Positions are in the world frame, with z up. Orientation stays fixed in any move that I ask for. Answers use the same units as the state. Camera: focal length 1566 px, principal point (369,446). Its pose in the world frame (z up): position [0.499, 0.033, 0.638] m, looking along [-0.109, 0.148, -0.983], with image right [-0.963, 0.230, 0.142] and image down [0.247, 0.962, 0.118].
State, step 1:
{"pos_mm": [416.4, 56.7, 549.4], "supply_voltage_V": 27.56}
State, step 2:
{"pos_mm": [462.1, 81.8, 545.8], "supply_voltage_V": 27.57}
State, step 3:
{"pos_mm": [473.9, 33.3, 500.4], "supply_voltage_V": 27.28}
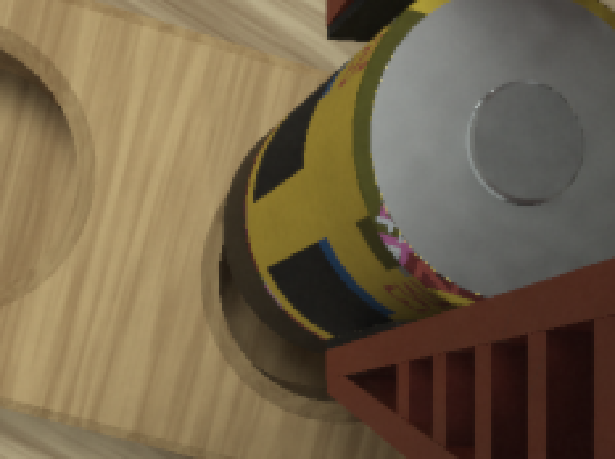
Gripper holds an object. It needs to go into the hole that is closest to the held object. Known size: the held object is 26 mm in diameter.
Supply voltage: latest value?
27.28 V
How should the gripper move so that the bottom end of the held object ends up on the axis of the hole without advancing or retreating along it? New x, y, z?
[474.4, 38.2, 500.4]
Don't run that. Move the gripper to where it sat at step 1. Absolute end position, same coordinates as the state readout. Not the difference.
[416.4, 56.7, 549.4]
